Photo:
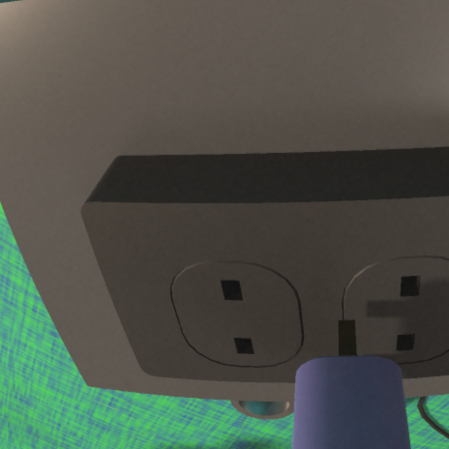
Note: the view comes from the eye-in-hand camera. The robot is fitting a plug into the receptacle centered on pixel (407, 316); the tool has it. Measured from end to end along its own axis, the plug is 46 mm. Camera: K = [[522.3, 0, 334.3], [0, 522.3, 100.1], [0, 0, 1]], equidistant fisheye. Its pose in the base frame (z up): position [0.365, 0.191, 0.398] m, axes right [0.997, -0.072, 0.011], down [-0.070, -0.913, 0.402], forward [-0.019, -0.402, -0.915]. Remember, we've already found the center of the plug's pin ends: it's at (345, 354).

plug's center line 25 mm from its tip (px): (348, 436)
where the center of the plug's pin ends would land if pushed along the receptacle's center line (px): (344, 336)

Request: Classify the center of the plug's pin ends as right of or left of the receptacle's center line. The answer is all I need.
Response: left

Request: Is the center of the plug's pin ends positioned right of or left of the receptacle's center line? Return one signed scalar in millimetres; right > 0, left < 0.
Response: -16.9

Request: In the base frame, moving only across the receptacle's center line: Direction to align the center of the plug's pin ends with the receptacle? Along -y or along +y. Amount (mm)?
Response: +y, 6.4 mm

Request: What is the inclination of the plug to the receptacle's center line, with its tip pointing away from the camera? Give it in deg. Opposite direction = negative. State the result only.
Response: 0.2

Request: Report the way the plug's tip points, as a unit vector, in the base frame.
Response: [0.00, 0.00, -1.00]

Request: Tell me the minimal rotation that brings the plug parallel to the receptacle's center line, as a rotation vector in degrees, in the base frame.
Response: [0, 0, 0]

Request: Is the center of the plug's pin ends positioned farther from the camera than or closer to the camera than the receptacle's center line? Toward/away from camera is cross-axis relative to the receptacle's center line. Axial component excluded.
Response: farther

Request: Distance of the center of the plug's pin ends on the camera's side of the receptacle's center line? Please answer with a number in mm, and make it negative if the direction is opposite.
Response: -5.7
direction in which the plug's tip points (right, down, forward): [-0.01, -0.40, 0.92]
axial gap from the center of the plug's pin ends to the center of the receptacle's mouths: 6.3 mm
